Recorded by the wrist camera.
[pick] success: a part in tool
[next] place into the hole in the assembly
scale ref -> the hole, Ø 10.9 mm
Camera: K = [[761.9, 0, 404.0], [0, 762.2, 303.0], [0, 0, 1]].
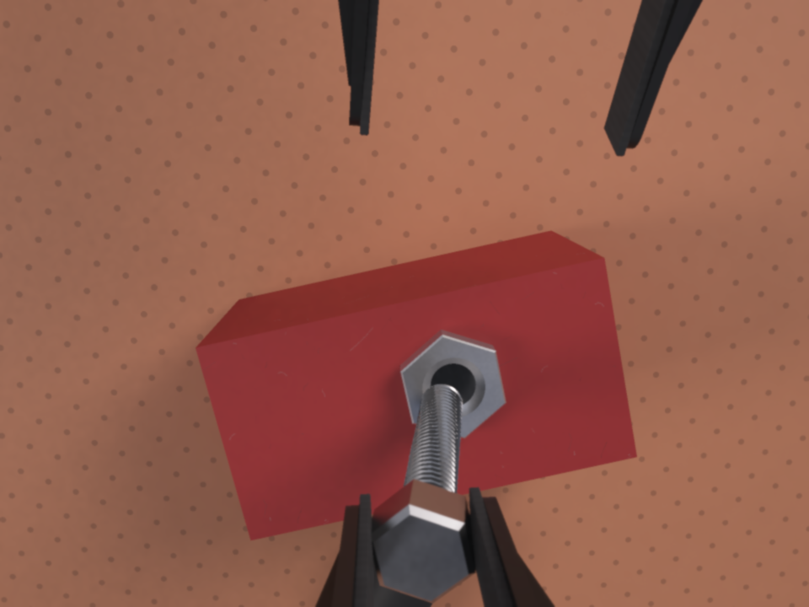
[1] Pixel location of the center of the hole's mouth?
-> (453, 388)
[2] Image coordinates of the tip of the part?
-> (441, 402)
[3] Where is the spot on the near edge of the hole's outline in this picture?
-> (448, 366)
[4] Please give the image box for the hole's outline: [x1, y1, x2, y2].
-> [430, 365, 476, 409]
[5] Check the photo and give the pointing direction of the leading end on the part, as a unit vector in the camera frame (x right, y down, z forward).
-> [0.10, -0.27, 0.96]
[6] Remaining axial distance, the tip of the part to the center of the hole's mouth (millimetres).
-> 2 mm
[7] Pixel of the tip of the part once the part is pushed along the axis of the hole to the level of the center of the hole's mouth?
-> (441, 399)
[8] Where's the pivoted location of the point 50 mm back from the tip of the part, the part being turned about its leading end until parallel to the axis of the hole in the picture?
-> (465, 501)
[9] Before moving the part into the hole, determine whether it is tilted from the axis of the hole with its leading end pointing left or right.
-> right
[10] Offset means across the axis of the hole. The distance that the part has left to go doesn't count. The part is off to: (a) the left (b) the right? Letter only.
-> a
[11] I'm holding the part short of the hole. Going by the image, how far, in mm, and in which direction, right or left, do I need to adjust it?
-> 4 mm, right
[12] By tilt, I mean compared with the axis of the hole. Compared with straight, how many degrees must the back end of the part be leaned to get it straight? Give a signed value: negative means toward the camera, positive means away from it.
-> -2°
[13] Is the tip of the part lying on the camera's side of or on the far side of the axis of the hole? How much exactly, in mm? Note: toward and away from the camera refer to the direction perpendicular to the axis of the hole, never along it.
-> far side, 2 mm
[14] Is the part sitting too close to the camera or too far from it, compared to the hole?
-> Too far
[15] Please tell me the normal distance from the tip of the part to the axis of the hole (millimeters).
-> 4 mm
